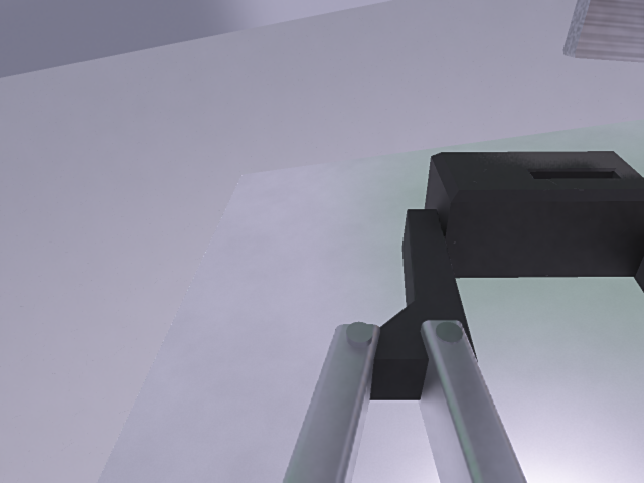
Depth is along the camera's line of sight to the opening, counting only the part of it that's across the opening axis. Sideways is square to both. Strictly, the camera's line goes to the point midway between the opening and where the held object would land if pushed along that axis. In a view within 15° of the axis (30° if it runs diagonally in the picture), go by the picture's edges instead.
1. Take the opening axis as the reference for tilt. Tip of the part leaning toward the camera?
Yes
